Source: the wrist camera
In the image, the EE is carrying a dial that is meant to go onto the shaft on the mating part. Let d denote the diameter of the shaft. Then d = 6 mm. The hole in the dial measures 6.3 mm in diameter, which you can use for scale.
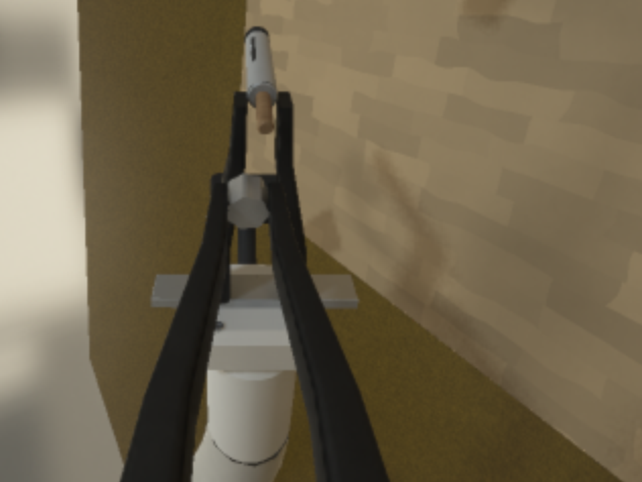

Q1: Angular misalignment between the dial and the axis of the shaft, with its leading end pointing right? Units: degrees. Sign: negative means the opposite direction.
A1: 0.0
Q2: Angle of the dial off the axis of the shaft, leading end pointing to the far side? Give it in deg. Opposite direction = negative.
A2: 0.0
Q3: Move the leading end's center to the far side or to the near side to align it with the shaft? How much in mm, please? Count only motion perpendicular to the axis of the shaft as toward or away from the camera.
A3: Near side, 25 mm
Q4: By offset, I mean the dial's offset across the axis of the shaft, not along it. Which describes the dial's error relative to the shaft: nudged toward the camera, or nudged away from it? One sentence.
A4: It's nudged away from the camera.
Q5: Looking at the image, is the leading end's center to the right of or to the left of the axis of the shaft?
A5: Left
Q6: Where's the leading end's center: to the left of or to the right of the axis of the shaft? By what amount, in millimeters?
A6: Left, 8 mm
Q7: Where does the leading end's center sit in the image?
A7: (247, 188)
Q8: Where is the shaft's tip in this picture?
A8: (265, 128)
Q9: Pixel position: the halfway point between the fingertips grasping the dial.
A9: (247, 198)
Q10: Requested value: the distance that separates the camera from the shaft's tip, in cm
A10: 14.8 cm
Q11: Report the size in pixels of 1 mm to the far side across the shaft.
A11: 2.5
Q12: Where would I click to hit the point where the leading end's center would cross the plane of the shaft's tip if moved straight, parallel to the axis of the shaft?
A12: (247, 186)
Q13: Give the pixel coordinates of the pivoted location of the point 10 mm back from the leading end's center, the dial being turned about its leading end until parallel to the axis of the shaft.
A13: (247, 207)
